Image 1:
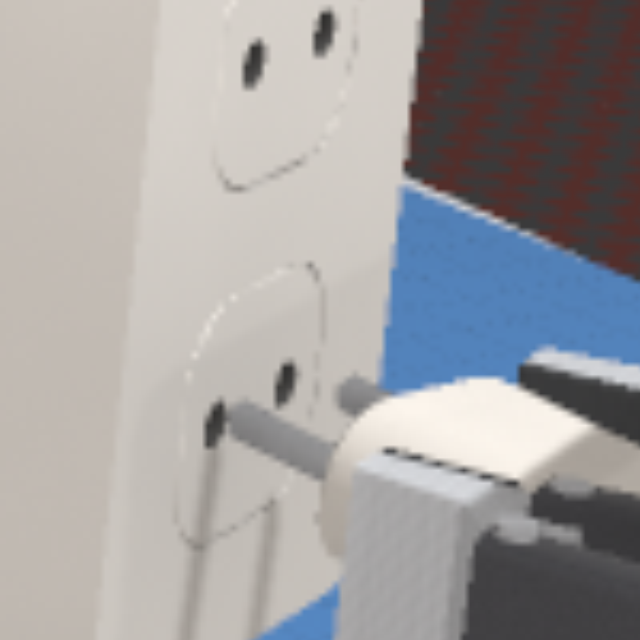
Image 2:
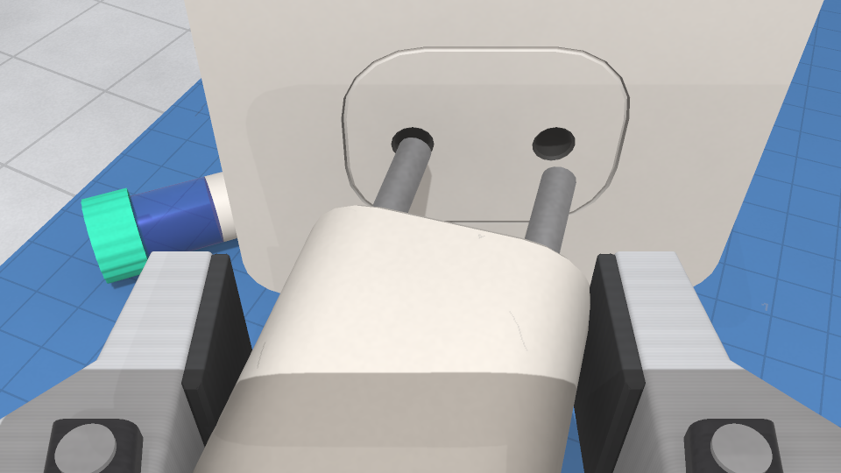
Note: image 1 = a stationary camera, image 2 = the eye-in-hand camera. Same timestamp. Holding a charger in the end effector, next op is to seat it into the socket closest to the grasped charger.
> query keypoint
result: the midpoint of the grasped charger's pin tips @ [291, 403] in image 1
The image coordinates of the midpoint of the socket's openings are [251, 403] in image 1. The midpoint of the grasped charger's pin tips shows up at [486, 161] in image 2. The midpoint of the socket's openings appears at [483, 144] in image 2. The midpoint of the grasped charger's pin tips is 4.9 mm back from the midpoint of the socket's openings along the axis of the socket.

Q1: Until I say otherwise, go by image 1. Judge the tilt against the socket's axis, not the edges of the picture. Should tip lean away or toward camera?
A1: toward
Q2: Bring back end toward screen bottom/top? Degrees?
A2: Toward screen top, 10°
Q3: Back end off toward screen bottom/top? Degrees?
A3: Toward screen bottom, 10°
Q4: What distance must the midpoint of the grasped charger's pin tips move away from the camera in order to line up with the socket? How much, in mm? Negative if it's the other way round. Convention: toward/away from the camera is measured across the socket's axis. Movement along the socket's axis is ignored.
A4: 0
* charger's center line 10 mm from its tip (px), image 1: [355, 436]
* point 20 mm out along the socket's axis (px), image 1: [409, 443]
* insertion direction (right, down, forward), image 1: [-0.89, -0.20, 0.42]
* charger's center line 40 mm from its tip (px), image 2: [393, 438]
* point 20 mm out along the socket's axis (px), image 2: [493, 252]
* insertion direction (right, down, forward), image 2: [0.00, -0.72, 0.70]
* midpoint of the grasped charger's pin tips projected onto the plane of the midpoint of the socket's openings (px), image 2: [484, 137]
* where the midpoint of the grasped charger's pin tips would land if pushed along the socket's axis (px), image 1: [252, 394]
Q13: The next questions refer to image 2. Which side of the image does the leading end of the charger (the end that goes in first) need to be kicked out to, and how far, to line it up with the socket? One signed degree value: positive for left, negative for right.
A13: 17°
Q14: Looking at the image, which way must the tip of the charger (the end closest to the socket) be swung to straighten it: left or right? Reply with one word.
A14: left
